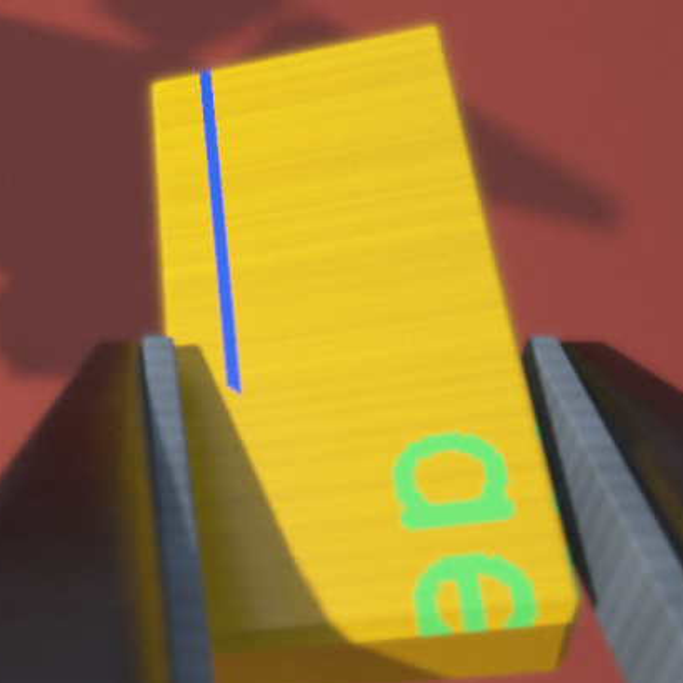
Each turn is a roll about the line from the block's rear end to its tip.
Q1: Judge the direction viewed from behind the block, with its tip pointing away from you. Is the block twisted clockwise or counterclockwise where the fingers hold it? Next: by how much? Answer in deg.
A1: counterclockwise, 15°
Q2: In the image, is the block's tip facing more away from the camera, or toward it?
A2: away
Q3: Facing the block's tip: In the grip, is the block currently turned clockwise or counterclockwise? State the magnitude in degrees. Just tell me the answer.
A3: clockwise, 15°
